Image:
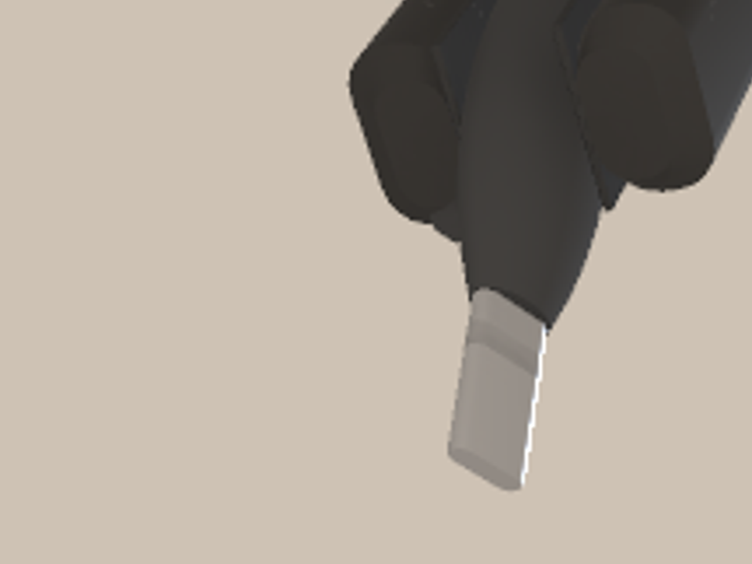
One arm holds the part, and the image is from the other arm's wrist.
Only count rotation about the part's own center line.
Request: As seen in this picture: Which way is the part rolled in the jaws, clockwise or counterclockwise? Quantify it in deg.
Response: counterclockwise, 26°
